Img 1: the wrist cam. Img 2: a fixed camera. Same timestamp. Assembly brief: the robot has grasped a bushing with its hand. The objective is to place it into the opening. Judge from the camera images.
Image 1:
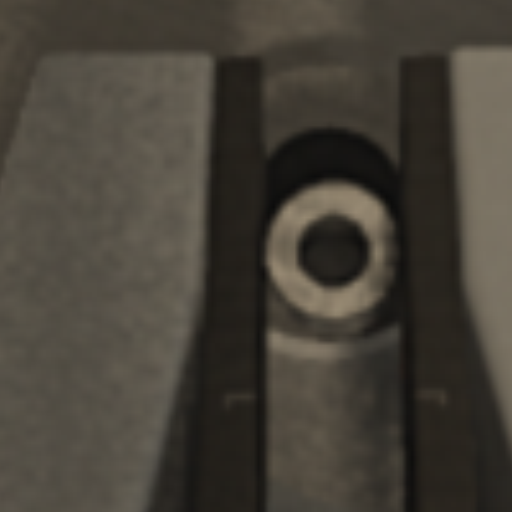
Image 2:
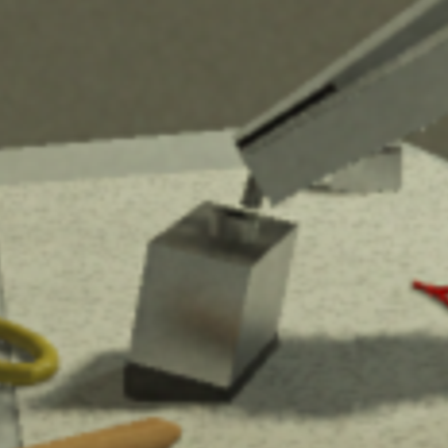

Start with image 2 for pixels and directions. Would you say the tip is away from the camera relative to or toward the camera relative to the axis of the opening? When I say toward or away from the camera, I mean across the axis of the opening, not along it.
Away
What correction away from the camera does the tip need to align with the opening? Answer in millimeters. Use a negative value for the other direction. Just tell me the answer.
-1
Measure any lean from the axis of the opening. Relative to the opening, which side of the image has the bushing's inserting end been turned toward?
Left
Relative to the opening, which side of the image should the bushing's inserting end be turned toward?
Right
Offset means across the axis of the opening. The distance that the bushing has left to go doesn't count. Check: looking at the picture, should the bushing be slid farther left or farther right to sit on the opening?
Farther left
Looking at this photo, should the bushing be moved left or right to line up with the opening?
It should be moved left.
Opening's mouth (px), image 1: [328, 201]
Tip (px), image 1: [333, 271]
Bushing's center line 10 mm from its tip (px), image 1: [333, 259]
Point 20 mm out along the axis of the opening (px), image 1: [333, 124]
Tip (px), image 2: [250, 206]
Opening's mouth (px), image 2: [235, 213]
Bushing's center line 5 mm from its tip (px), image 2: [254, 191]
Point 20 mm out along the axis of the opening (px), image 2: [247, 149]
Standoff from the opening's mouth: 3 mm
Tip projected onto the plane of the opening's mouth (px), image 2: [248, 215]
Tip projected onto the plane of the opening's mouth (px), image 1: [333, 280]
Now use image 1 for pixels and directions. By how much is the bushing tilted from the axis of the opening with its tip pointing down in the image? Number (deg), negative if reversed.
-6
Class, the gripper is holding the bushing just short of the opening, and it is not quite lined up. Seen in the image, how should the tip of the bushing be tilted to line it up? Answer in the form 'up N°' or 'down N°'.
down 6°
